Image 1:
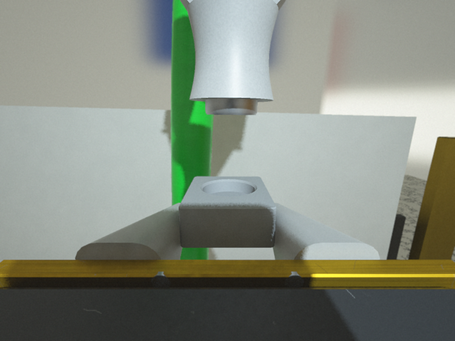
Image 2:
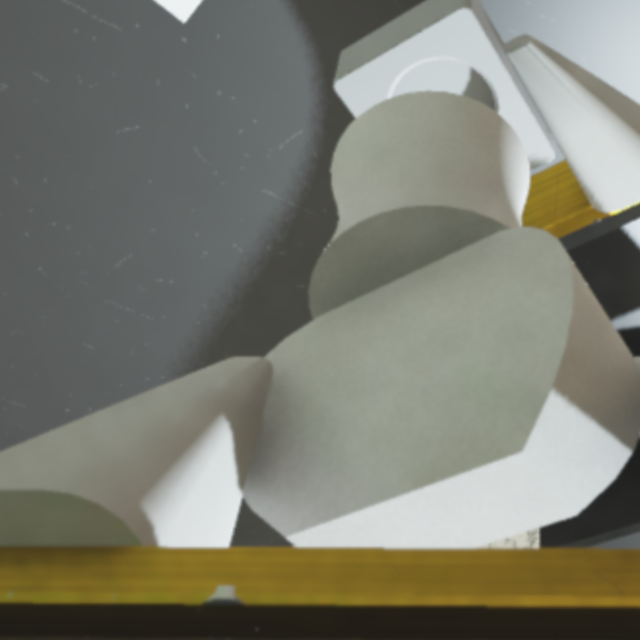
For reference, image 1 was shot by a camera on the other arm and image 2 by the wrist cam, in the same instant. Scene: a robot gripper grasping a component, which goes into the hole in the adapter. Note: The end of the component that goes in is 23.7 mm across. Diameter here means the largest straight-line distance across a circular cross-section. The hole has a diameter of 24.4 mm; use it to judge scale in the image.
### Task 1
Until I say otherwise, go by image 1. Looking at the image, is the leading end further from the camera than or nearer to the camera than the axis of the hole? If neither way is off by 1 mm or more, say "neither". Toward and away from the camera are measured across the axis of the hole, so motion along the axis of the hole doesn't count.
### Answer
Further
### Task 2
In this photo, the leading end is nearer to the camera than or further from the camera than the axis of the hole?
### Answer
Further
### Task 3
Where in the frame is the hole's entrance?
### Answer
(228, 186)
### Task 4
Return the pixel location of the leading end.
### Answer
(231, 114)
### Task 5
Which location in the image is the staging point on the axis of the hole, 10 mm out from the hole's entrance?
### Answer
(228, 165)
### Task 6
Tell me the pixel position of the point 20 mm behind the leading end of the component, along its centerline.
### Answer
(231, 68)
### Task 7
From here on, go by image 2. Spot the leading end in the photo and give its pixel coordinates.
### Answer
(430, 163)
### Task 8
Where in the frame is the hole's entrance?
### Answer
(442, 110)
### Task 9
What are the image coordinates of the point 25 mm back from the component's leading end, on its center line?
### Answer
(429, 240)
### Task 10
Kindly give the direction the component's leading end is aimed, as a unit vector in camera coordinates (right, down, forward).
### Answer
[0.01, -0.64, 0.77]
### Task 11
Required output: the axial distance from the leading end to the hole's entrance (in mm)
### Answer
32.7
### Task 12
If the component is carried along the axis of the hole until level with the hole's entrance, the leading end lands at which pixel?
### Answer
(432, 86)
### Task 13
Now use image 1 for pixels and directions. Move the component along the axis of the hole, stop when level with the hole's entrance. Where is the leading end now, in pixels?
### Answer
(230, 182)
